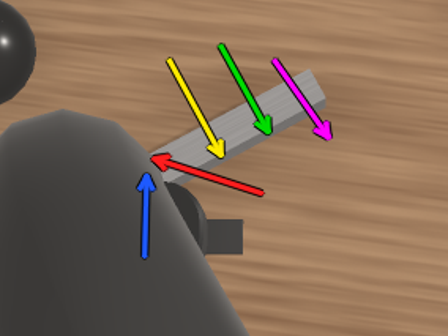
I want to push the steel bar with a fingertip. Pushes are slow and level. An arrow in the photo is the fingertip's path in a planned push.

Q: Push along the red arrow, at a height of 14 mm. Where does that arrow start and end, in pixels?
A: From (261, 193) to (154, 158)

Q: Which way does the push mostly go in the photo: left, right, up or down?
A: left

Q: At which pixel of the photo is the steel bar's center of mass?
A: (225, 137)

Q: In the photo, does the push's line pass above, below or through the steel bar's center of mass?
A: Below it

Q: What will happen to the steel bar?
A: It slides, and turns clockwise by about 25° (seen from above).
